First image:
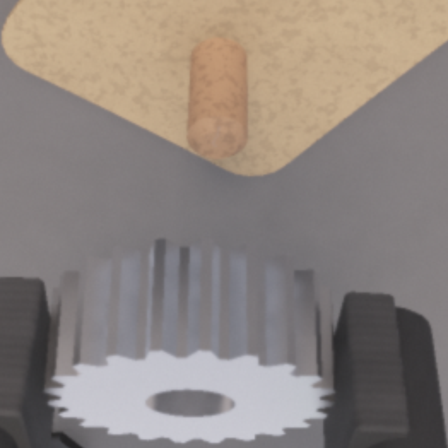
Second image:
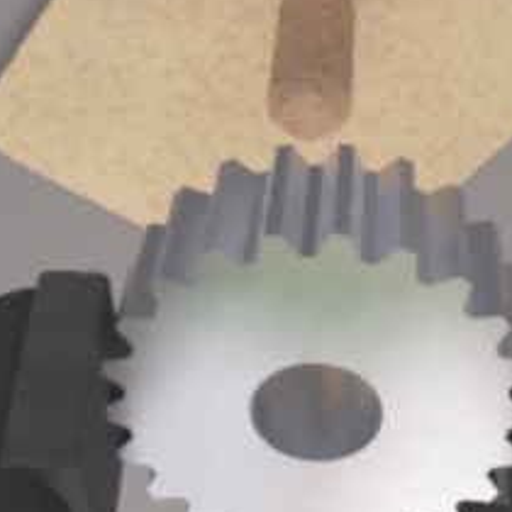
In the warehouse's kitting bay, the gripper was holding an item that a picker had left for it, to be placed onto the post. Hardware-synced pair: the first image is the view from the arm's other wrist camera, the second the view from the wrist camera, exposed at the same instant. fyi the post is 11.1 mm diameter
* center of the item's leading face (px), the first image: (192, 305)
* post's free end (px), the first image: (217, 145)
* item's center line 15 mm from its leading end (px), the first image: (190, 396)
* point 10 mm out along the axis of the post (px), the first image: (216, 187)
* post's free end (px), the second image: (308, 116)
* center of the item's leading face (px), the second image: (323, 314)
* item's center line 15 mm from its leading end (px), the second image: (316, 406)
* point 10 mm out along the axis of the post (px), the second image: (304, 165)
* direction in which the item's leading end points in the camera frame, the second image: [0.03, -0.69, 0.72]
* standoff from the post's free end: 34.8 mm
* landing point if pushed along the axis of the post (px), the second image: (334, 119)
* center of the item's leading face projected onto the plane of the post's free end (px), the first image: (198, 143)
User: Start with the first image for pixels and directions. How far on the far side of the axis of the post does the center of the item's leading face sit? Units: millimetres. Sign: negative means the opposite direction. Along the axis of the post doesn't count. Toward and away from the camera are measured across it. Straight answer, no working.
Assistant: -0.4
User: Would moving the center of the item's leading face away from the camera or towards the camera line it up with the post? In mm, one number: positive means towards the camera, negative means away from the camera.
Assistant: -0.4
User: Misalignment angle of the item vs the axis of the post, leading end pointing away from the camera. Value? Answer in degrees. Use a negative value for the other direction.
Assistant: -9
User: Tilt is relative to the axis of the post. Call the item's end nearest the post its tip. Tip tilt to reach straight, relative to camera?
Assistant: 9° away from the camera.
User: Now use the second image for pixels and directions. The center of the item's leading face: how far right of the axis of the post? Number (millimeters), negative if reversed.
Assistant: +3.3
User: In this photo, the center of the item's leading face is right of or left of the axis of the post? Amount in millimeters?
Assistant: right, 3.3 mm
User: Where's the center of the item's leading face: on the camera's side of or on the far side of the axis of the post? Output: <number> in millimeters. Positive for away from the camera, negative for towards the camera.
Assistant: +0.2
